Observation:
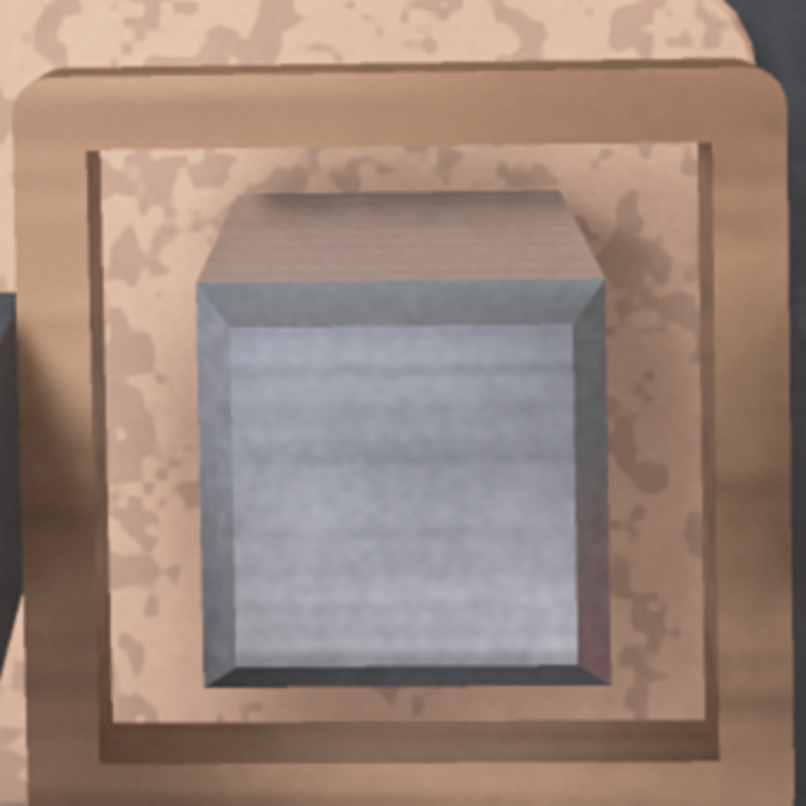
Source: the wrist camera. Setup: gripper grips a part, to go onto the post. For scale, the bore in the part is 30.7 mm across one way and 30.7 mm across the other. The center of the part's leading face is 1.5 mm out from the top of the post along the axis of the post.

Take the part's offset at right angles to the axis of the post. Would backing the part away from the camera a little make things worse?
No
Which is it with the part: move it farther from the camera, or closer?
Move it farther from the camera, 4.0 mm.
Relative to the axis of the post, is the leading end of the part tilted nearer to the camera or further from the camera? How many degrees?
Nearer, 1 deg
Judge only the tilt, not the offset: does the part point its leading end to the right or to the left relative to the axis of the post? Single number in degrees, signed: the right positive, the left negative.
0
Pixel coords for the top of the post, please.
x=403, y=496
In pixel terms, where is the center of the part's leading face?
x=402, y=428
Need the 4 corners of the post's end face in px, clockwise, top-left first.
x=229, y=328, x=572, y=324, x=577, y=664, x=236, y=667
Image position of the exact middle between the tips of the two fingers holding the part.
x=402, y=395
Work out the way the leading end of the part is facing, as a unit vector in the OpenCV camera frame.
[0.03, -0.03, 1.00]
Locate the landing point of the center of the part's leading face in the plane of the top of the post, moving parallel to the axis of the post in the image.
x=402, y=419
